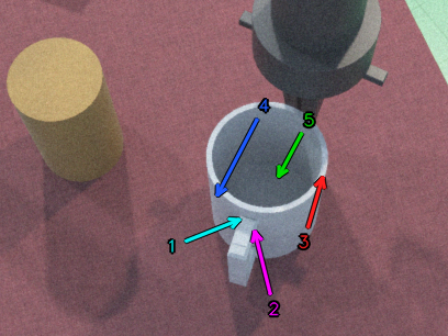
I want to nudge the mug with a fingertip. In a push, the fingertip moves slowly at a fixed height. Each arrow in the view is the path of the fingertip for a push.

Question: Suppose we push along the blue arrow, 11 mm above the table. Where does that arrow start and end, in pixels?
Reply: From [256, 119] to [217, 194]

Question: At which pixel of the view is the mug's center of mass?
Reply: [263, 195]

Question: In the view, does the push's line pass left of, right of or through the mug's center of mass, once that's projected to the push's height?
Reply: Left of it

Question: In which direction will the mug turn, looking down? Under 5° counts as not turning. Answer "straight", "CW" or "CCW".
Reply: CCW
